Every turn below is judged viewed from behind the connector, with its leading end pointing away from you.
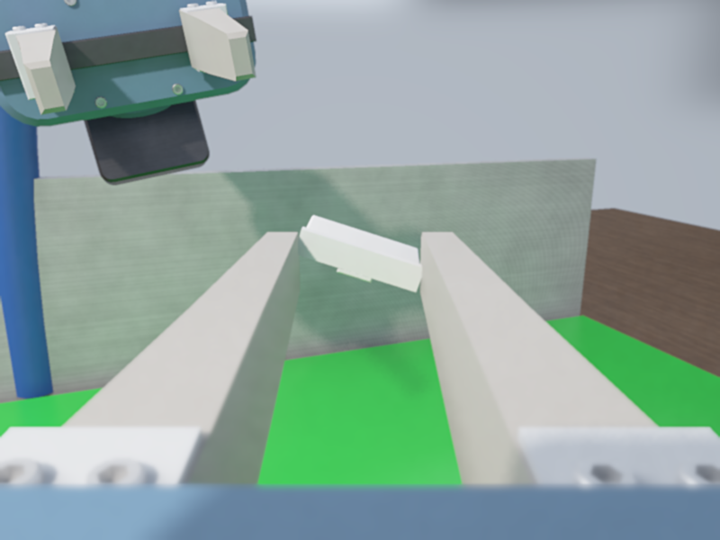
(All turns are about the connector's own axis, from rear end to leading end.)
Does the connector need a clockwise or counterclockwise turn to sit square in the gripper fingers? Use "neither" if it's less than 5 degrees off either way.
Counterclockwise
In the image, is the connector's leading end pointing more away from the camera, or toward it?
Away
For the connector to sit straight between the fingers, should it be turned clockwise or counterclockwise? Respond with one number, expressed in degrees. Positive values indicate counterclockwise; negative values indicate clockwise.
+17.6
